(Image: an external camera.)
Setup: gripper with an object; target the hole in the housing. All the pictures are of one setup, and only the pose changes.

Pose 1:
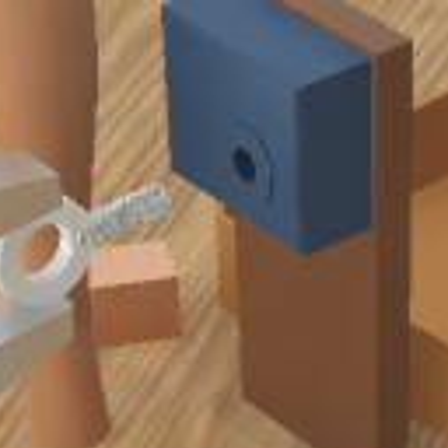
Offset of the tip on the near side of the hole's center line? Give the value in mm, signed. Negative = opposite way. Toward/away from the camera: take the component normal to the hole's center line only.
0.0
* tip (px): (162, 199)
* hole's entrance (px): (244, 165)

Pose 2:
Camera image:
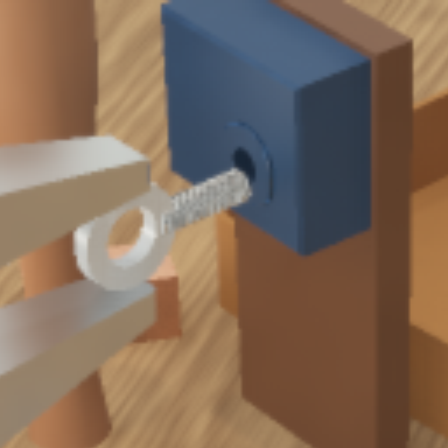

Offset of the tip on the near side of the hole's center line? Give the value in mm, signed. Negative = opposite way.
2.7
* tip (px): (240, 184)
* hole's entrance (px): (244, 165)

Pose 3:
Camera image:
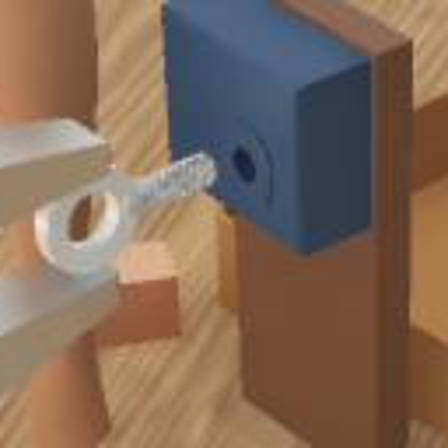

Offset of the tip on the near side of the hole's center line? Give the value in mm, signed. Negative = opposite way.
1.8
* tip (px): (207, 168)
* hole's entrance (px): (244, 165)

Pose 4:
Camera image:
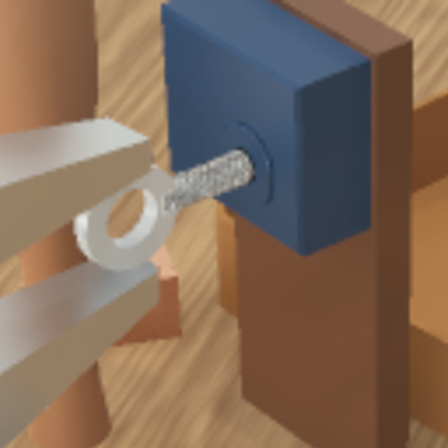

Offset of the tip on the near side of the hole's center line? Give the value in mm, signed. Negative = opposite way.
-0.1
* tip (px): (243, 165)
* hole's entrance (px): (244, 165)
